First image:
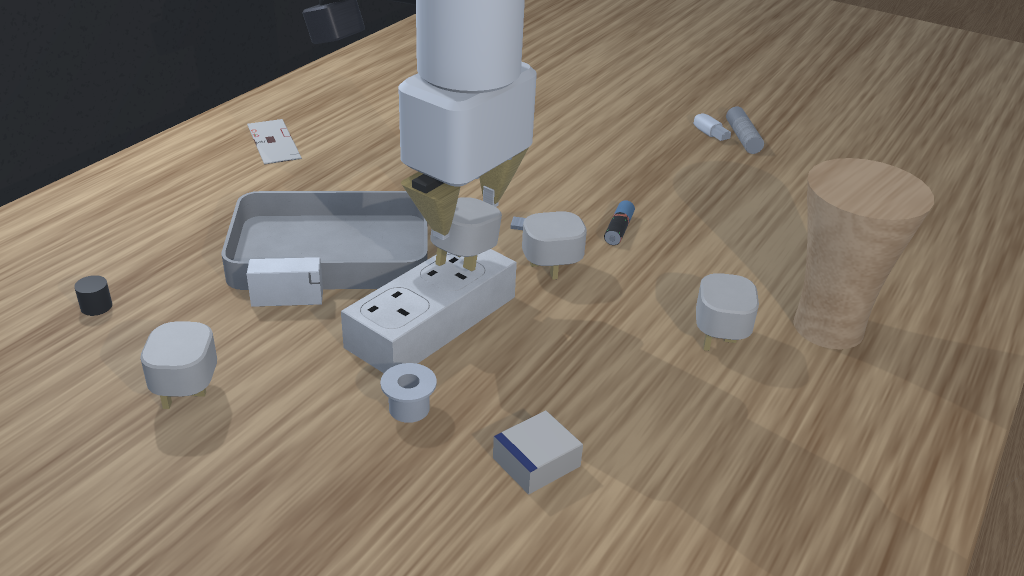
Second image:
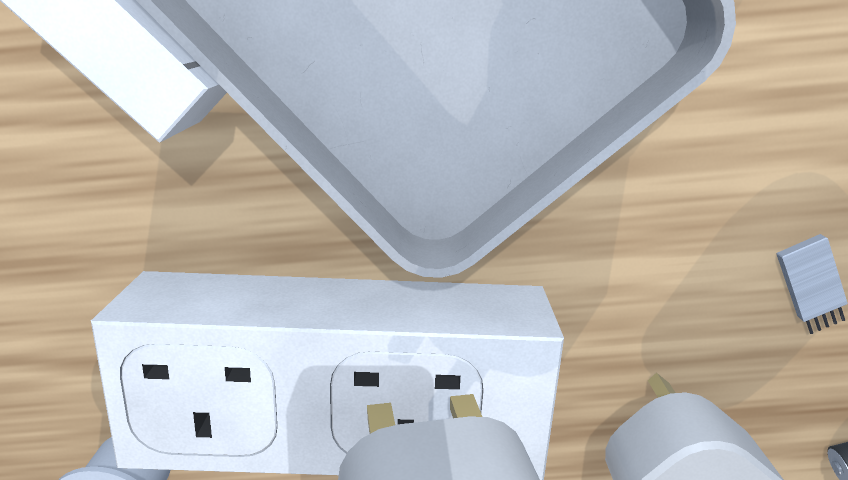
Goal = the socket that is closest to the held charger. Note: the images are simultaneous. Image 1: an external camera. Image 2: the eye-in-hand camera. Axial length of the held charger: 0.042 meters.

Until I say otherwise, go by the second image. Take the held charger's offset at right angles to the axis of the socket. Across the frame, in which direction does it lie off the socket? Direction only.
right
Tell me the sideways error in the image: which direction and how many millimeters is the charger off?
Right, 4.2 mm
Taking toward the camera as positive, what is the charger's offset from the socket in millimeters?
-3.6 mm
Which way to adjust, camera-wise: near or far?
Near.
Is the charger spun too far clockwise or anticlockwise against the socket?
anticlockwise
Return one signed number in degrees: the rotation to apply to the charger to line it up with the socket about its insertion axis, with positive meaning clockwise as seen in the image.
2
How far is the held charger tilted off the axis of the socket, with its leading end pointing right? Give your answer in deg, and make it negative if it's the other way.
-10
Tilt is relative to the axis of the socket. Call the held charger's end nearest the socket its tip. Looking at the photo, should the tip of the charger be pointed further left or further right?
It should be pointed further right.
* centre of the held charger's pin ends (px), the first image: [460, 265]
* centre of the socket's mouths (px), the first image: [452, 271]
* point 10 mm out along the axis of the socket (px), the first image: [452, 260]
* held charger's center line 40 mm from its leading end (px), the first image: [467, 213]
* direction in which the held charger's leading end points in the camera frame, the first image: [-0.15, 0.87, 0.47]
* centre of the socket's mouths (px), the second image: [406, 409]
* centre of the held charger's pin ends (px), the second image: [420, 433]
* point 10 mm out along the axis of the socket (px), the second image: [404, 433]
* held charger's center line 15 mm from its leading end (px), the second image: [430, 473]
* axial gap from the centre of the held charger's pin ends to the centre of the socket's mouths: 5.4 mm
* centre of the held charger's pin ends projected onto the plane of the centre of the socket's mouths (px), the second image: [420, 420]
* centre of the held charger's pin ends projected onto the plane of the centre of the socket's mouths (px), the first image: [460, 271]
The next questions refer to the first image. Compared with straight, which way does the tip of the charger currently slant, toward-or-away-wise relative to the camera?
Toward the camera
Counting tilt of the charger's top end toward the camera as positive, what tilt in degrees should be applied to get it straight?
7°
